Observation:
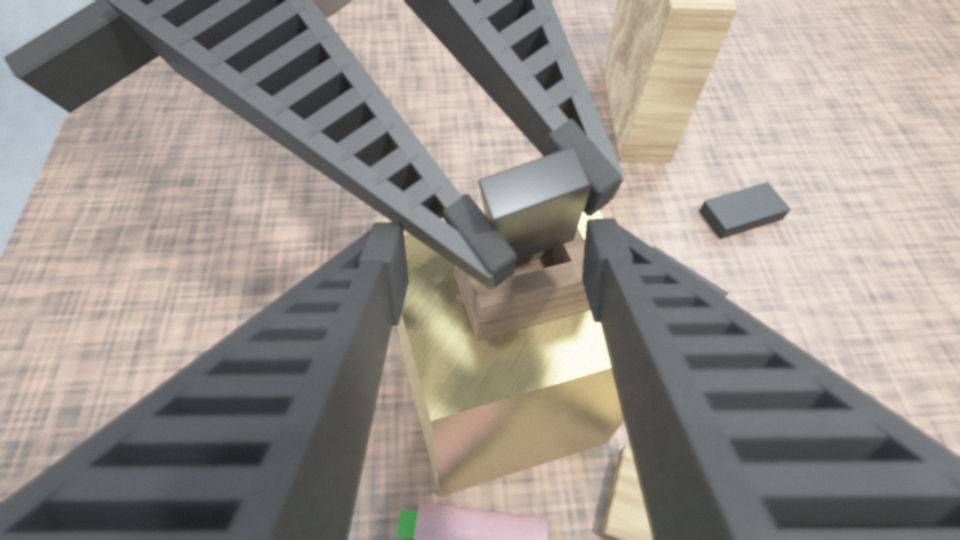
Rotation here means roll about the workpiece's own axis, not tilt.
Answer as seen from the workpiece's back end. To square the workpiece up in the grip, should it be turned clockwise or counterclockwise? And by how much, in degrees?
18° counterclockwise
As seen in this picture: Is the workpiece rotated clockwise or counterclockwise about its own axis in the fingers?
Clockwise
